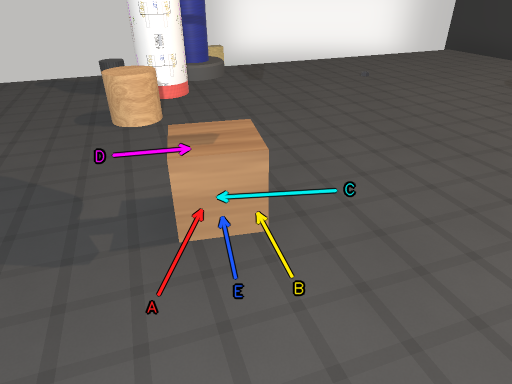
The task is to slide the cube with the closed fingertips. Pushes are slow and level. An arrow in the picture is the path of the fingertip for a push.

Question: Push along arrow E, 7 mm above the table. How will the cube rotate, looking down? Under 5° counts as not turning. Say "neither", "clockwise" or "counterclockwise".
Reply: neither
